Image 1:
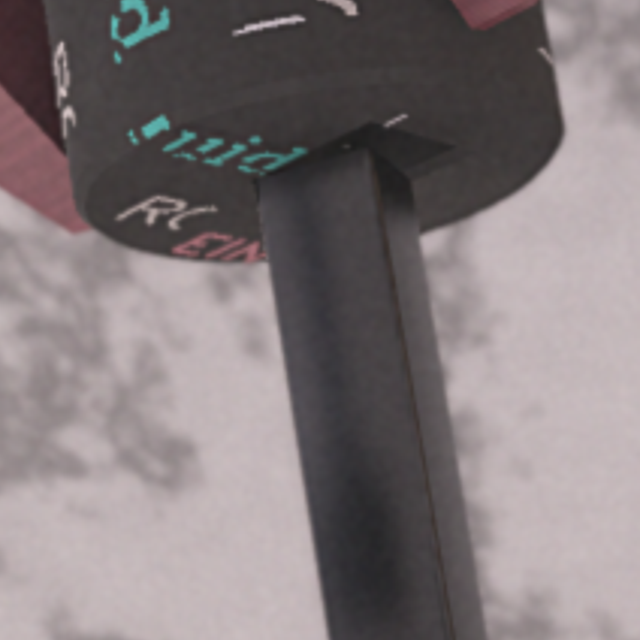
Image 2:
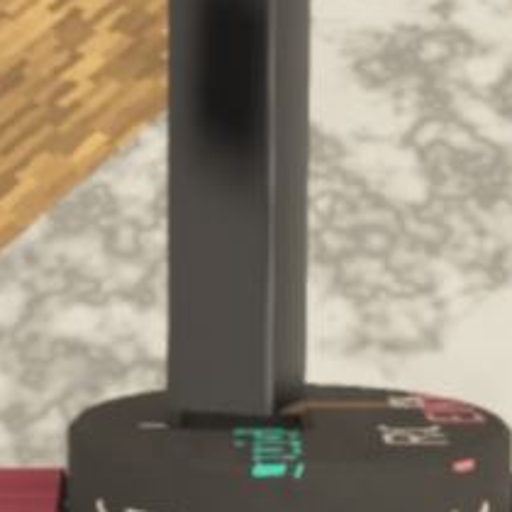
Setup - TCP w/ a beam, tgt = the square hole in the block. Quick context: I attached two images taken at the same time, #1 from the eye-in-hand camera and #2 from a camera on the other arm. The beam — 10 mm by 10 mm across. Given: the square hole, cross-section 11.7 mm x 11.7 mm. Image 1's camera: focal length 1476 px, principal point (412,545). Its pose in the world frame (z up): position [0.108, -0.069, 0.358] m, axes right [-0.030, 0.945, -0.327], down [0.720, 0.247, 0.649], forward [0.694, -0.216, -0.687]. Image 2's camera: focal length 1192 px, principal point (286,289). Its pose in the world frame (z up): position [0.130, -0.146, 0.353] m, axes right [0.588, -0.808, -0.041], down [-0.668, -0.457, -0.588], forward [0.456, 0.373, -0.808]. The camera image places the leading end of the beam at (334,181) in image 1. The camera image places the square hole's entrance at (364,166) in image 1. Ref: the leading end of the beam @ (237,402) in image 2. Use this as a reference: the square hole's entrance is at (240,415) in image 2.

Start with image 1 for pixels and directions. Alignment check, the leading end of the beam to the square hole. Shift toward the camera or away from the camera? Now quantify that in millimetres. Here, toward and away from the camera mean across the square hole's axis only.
3.4 mm away
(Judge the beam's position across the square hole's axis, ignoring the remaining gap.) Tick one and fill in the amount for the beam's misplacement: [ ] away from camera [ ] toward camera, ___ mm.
Toward camera, 3.4 mm
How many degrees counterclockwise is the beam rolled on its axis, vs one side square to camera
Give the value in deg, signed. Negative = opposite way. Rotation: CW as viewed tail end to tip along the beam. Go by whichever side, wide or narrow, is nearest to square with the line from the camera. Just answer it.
19
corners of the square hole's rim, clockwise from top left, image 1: (263,179), (369,127), (463,154), (359,201)
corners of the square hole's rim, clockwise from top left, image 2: (181,404), (300,405), (305,428), (173,427)
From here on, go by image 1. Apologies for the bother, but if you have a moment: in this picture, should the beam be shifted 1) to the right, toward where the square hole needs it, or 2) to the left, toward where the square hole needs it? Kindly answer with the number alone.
1
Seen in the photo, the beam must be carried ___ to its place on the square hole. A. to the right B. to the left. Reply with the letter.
A
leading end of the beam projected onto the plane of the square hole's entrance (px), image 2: (237,424)
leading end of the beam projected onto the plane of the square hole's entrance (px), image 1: (330,157)
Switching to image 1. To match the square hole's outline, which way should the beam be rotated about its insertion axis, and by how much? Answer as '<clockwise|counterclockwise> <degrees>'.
counterclockwise 21
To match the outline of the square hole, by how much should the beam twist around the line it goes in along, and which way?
Anticlockwise, 21°.
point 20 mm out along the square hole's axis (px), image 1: (403,404)
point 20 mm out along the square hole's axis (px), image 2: (242,201)
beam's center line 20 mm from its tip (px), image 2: (239,179)
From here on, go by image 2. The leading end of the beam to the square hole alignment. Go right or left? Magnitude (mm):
0.2 mm right
